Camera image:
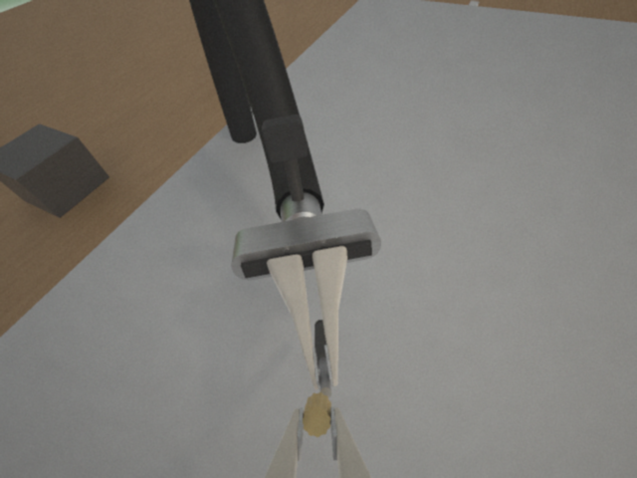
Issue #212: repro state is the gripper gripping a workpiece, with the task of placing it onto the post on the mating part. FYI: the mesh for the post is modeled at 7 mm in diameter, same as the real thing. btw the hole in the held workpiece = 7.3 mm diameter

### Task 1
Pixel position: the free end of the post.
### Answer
(325, 393)

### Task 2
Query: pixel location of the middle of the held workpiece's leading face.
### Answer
(318, 406)

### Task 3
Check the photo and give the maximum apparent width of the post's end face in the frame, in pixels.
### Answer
12 px

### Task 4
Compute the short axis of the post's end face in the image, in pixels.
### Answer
12 px

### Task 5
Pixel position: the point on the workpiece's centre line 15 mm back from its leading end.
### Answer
(316, 418)

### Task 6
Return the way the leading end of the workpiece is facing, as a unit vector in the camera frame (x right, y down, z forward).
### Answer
[0.06, 0.12, 0.99]

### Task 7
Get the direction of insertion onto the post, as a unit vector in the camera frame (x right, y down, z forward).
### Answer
[-0.01, 0.04, 1.00]

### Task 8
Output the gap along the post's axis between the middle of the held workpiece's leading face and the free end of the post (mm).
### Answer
10 mm

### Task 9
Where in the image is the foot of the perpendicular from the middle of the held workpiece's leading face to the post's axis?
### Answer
(326, 401)

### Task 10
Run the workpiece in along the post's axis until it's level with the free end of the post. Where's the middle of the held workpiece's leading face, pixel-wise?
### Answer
(318, 397)

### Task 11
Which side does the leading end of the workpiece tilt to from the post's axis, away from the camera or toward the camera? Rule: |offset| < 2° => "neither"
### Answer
Away

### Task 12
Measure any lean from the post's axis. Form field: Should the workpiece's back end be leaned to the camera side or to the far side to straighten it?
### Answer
The back end should be leaned 5° to the far side.

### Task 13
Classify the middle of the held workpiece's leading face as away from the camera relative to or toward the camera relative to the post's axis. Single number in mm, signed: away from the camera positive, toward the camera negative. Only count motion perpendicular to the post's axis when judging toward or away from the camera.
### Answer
2

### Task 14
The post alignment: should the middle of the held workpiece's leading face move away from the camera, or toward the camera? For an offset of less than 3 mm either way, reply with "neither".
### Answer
neither

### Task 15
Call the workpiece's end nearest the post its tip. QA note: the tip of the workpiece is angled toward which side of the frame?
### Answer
Right

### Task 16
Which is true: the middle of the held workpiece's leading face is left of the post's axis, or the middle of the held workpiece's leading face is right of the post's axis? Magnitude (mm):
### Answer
Left, 5 mm

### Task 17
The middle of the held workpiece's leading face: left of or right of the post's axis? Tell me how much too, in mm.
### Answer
Left, 5 mm
